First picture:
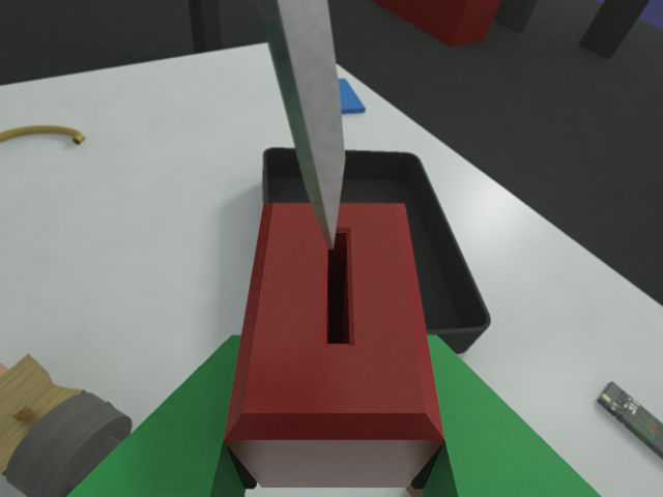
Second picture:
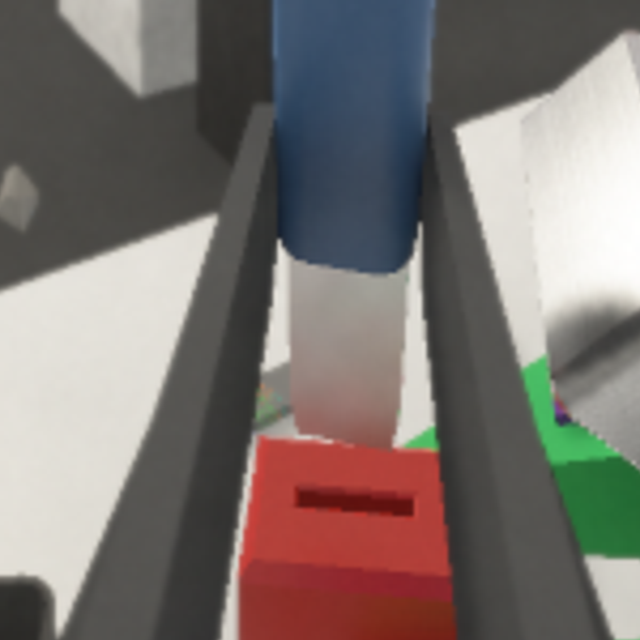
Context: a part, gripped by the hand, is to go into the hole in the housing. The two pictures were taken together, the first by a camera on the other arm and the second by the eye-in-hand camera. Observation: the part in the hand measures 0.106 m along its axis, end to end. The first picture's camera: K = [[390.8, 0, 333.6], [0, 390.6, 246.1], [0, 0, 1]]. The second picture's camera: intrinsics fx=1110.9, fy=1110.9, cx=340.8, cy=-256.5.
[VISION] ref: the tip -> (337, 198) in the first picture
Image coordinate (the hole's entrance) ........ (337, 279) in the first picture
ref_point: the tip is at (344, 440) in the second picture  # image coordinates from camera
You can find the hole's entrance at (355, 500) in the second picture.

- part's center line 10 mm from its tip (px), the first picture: (320, 109)
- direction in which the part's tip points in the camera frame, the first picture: [0.14, 0.63, 0.76]
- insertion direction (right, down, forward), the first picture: [0.00, 0.65, 0.76]
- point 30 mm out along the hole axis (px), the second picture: (360, 337)
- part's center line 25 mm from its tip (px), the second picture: (346, 323)
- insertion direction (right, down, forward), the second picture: [-0.01, 0.94, 0.34]
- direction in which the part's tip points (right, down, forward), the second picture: [-0.01, 0.88, 0.47]
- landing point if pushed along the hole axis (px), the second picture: (342, 500)
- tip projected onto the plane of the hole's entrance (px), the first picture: (336, 267)

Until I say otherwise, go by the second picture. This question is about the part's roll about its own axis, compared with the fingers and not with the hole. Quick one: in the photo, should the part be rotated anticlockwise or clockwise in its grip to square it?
It should be rotated anticlockwise in its grip.

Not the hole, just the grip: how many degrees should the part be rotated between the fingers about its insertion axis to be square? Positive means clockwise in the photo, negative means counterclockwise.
-9°

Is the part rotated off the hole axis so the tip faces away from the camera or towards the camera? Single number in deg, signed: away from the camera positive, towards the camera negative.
8

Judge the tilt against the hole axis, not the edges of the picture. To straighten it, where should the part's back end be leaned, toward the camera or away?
It should be leaned away from the camera.

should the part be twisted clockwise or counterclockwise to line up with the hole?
counterclockwise

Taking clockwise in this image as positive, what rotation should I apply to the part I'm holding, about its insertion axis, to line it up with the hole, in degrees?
-6°

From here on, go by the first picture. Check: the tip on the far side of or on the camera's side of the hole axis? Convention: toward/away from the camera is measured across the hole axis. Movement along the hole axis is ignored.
far side
